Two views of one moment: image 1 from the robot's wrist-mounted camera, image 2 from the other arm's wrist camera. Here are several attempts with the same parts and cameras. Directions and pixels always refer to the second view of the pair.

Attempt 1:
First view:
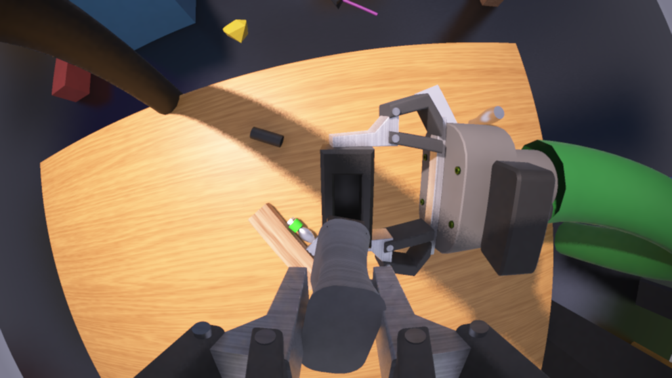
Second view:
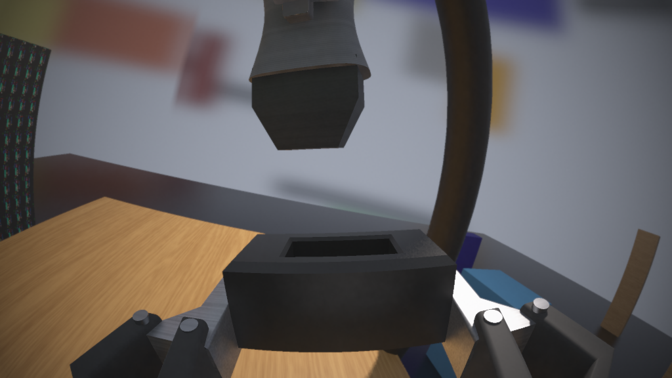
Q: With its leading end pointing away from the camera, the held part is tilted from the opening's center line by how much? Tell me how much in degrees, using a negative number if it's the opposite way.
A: 0
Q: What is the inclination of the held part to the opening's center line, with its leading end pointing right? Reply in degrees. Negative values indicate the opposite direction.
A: 0
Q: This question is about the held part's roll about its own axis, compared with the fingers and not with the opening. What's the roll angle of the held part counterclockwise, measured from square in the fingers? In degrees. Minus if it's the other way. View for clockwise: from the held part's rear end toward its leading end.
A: -12
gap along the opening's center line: 27 mm

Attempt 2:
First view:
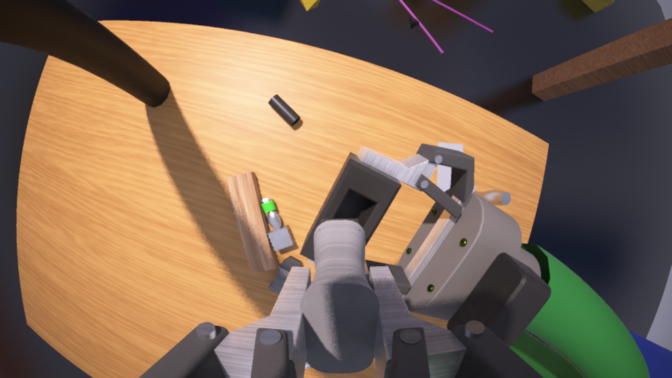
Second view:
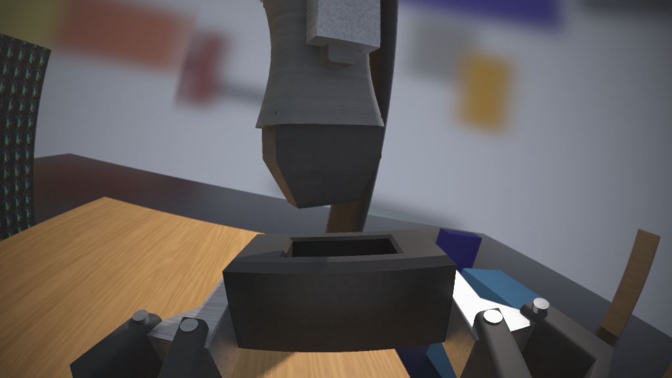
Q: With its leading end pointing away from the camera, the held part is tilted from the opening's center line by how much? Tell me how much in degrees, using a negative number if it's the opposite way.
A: 2
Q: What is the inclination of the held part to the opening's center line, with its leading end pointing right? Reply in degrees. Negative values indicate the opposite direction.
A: -1
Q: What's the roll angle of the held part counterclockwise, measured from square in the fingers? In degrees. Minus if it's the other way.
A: 0
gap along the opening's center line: 12 mm

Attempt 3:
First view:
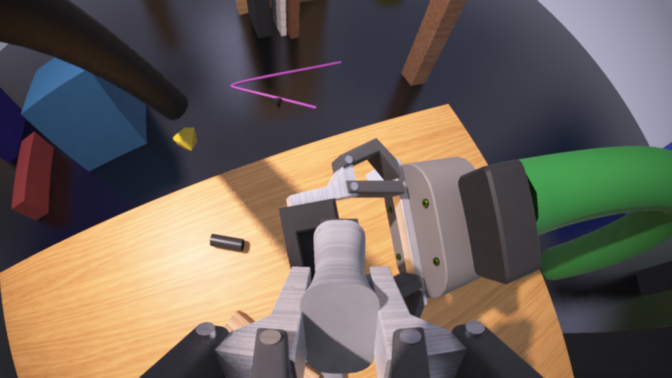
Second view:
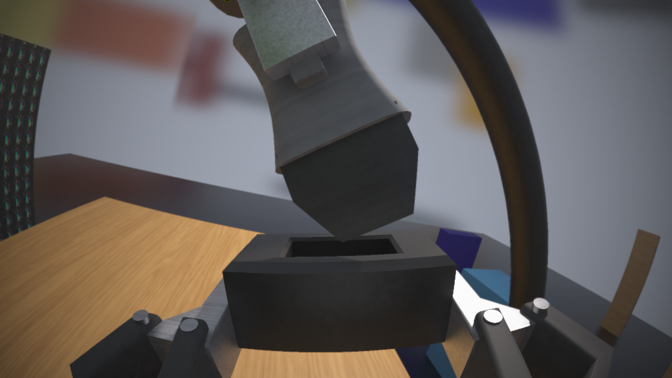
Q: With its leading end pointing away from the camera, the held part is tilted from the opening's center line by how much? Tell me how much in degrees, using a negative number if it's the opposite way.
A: -12
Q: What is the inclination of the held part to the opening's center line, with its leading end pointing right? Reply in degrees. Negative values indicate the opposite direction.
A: 21
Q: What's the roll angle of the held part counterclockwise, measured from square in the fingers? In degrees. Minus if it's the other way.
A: 0
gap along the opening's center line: 8 mm

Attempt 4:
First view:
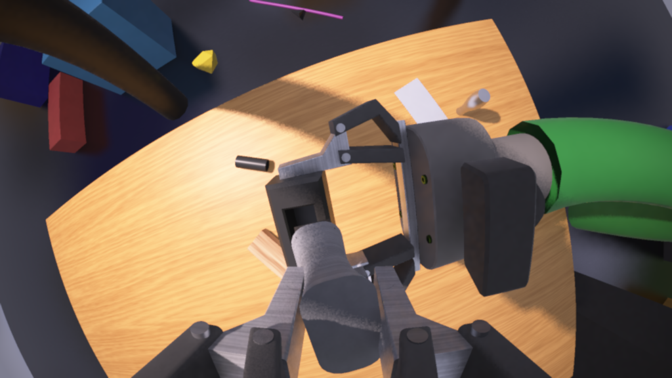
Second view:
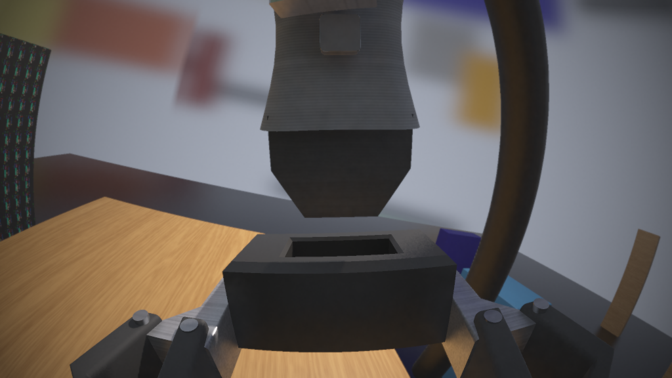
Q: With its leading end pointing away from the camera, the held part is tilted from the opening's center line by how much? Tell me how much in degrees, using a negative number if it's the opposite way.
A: 12
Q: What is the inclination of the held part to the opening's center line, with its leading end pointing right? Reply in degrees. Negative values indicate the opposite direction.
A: -1
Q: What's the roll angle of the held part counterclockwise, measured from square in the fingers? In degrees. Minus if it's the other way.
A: 11
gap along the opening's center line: 11 mm

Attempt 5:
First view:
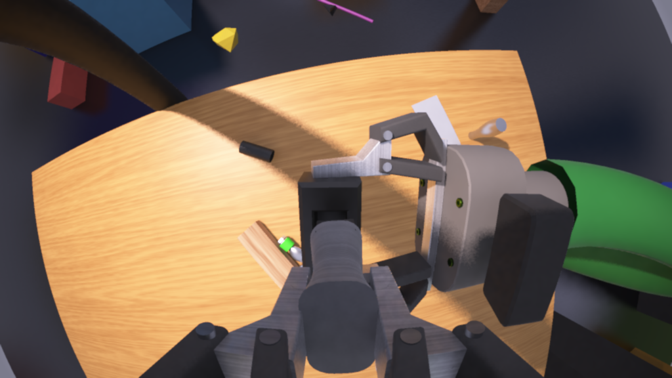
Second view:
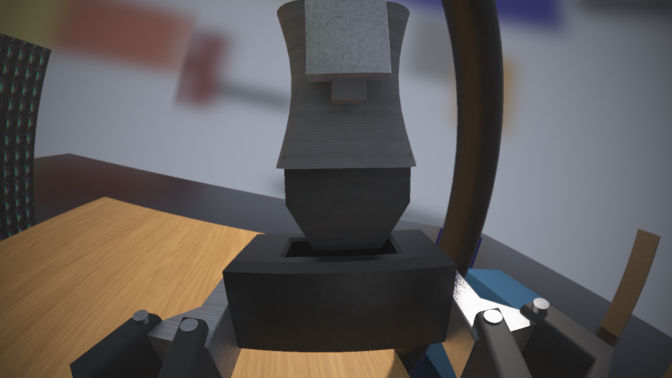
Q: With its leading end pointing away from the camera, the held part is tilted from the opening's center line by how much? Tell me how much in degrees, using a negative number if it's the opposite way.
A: 1
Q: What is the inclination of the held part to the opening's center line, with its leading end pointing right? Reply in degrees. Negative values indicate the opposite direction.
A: -1
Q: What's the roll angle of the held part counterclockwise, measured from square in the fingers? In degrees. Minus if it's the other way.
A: 2
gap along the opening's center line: 1 mm
